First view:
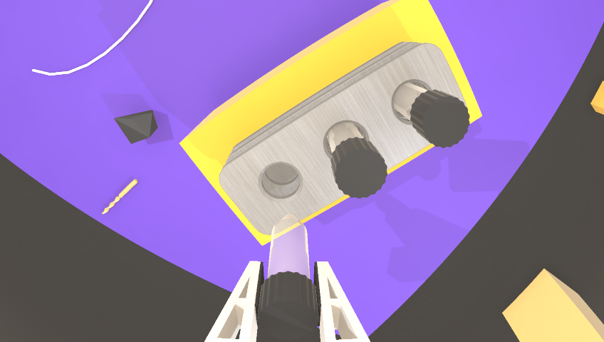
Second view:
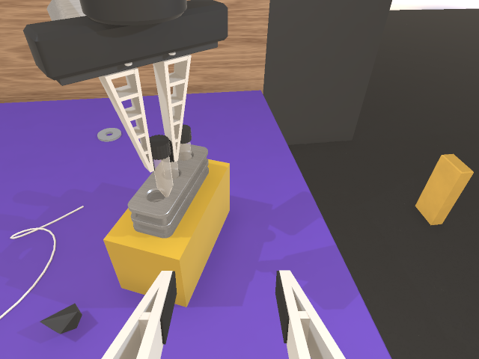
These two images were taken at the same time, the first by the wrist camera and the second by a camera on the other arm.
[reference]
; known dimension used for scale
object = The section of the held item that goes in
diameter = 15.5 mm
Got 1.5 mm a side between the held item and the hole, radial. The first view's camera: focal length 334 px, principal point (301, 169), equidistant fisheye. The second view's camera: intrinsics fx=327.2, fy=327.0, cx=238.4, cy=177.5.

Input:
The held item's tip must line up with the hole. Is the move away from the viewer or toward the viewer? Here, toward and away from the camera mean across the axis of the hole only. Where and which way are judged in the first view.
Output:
Toward

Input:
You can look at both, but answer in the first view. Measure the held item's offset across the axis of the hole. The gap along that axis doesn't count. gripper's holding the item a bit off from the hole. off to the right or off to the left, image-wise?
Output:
to the right

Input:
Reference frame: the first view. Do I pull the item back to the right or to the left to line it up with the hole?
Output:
left
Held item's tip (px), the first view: (289, 217)
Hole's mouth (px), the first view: (280, 182)
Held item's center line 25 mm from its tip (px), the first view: (289, 248)
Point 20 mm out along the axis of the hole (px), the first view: (278, 202)
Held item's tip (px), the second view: (166, 196)
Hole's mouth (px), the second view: (156, 194)
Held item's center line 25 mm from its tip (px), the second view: (163, 176)
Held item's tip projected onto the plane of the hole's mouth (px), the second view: (167, 200)
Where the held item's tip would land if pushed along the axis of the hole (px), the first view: (289, 210)

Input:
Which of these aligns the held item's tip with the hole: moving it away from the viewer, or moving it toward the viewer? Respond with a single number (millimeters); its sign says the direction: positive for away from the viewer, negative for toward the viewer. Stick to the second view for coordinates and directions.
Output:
12.1

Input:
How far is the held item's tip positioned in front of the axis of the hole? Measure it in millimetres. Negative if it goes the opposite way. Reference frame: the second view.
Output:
12.1

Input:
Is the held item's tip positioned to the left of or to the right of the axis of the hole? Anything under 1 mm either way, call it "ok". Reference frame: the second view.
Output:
Right

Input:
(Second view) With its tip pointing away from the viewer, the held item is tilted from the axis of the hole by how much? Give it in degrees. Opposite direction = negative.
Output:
0
